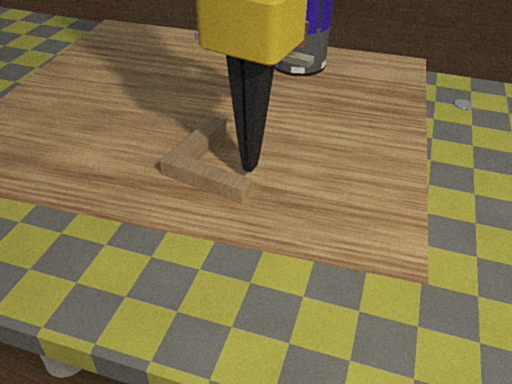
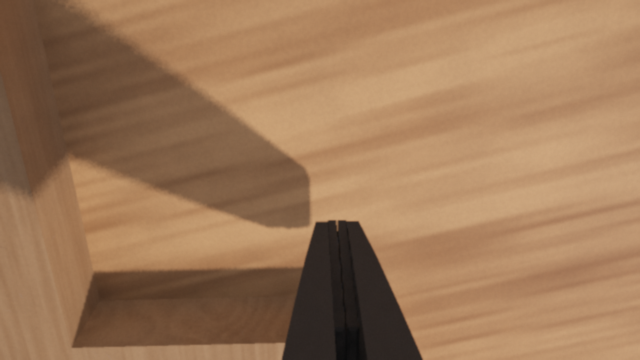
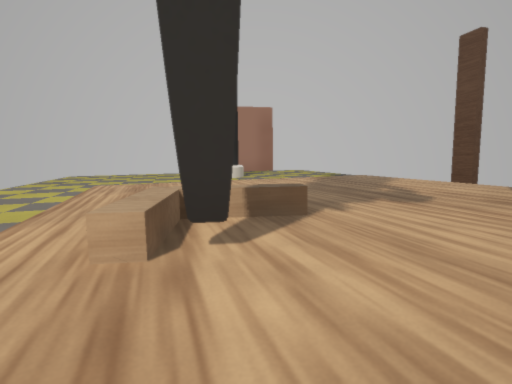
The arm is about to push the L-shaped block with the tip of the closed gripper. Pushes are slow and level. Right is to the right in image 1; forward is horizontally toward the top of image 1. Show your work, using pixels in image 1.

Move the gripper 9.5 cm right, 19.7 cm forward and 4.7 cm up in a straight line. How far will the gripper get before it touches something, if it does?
Path of the gripper's tip: (250, 168) to (330, 38)
Height above the table: 1.1 cm to 5.8 cm
Nothing is in the way.
Answer: All the way
